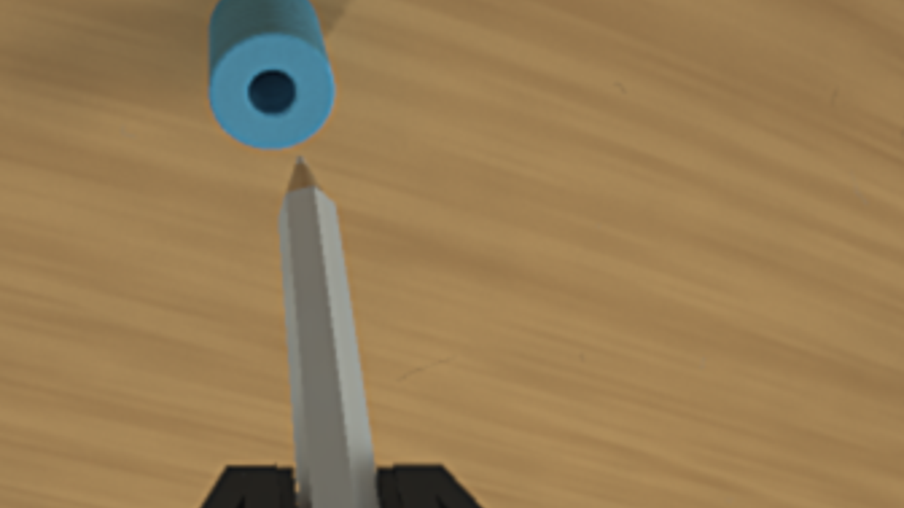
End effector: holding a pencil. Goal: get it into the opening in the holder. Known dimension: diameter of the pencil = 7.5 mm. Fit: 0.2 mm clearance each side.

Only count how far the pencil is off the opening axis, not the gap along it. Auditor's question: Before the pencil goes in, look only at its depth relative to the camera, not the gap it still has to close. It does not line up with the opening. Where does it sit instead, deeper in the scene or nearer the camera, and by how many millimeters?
Nearer the camera, 2.1 mm
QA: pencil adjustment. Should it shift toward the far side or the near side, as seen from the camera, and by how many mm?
Far side, 2.1 mm
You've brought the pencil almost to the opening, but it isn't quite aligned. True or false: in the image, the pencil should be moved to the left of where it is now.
True
